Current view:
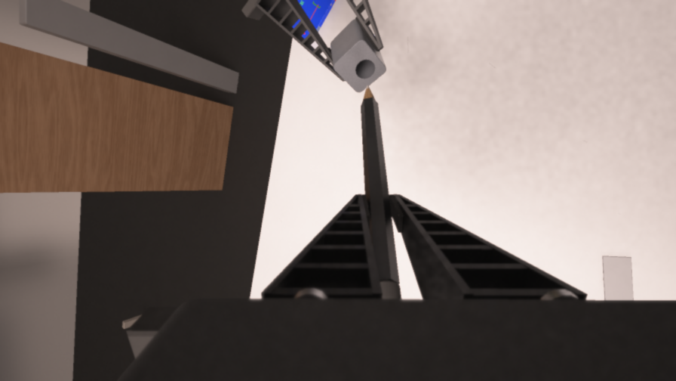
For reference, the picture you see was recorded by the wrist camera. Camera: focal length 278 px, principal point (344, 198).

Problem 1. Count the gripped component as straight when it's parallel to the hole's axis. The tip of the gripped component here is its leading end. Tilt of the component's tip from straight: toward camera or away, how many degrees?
Away, 4°
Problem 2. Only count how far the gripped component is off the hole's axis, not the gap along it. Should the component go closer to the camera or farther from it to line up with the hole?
Closer
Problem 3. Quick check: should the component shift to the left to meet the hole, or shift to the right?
It should shift to the right.
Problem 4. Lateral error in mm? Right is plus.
-1.3 mm
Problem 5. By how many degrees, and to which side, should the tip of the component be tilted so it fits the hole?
5° to the left
